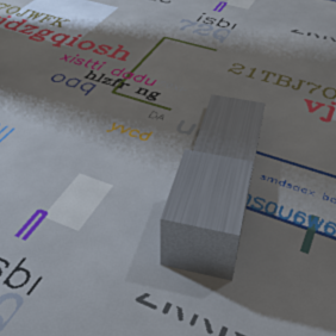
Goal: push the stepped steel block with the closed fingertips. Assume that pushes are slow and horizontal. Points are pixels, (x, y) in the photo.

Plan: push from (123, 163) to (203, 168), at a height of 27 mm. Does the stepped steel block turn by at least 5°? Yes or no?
No
